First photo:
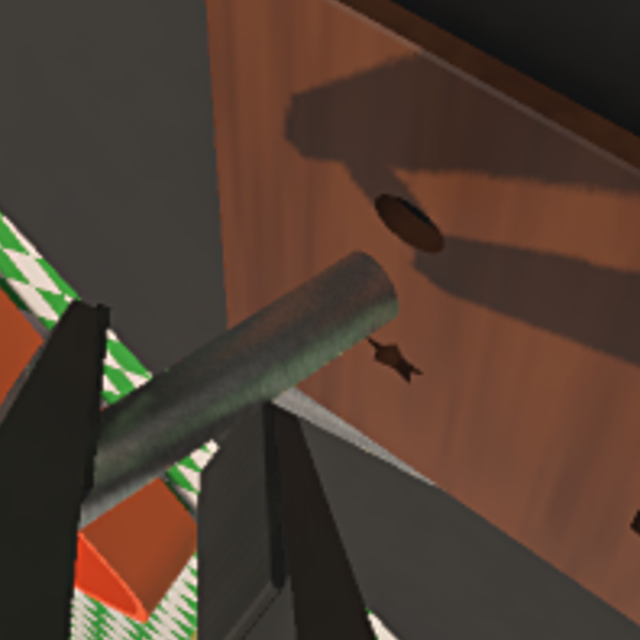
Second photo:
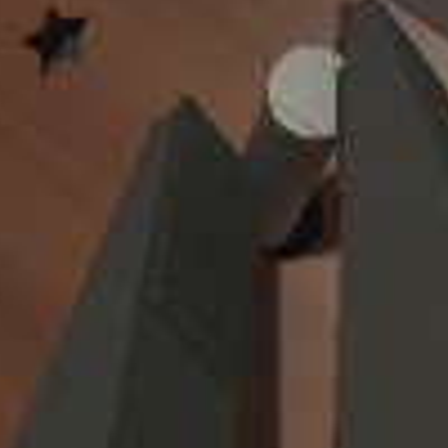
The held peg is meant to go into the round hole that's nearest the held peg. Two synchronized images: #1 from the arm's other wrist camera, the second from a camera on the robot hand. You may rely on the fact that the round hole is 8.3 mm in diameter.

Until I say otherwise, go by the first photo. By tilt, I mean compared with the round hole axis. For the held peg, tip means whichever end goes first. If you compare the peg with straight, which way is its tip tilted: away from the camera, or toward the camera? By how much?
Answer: Away from the camera, 7 degrees
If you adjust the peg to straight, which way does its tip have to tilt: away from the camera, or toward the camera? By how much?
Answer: Toward the camera, 7 degrees
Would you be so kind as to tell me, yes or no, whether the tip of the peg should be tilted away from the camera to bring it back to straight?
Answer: No
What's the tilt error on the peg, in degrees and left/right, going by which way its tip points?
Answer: 18° right
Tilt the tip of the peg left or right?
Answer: Left
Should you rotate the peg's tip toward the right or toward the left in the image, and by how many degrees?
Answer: Toward the left, 18°
